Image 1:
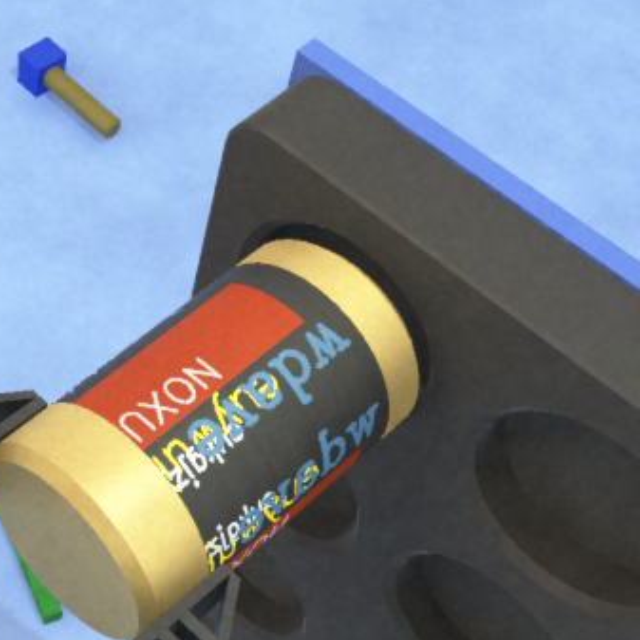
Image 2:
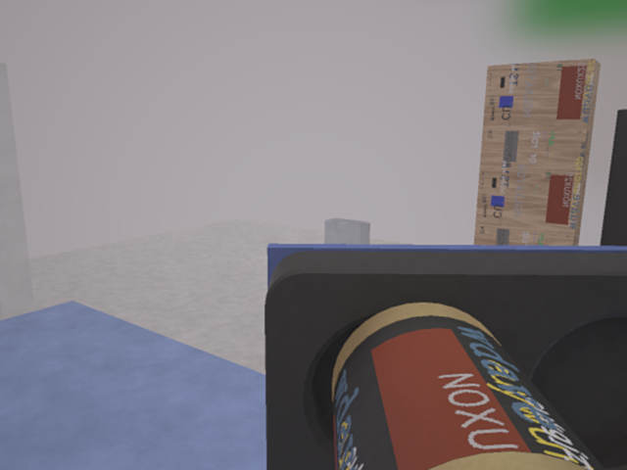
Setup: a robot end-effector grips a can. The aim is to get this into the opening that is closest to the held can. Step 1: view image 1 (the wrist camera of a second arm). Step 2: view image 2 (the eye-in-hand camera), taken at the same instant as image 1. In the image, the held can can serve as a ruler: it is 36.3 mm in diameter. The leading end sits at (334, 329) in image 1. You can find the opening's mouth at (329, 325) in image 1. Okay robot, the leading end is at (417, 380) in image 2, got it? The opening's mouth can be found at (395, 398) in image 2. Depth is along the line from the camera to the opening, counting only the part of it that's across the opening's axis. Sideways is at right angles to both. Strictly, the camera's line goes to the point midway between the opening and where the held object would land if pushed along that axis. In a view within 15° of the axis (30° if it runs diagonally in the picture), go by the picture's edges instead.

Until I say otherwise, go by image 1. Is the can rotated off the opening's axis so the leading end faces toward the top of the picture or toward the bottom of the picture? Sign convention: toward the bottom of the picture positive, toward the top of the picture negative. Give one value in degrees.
0.8

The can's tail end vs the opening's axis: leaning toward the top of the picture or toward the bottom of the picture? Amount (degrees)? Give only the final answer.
up, 0.8°

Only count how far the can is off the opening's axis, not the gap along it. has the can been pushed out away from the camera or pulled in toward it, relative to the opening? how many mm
pulled in toward the camera, 8.0 mm

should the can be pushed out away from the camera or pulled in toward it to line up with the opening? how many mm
pushed out away from the camera, 8.0 mm
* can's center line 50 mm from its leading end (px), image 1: (116, 507)
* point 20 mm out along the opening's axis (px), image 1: (251, 390)
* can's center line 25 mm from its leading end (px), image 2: (446, 456)
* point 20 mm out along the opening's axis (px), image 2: (413, 455)
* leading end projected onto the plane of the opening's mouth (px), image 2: (412, 368)
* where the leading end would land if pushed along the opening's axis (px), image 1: (355, 312)

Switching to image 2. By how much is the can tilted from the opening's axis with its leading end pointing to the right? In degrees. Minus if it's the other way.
0.8

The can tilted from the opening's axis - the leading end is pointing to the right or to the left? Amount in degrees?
right, 0.8°
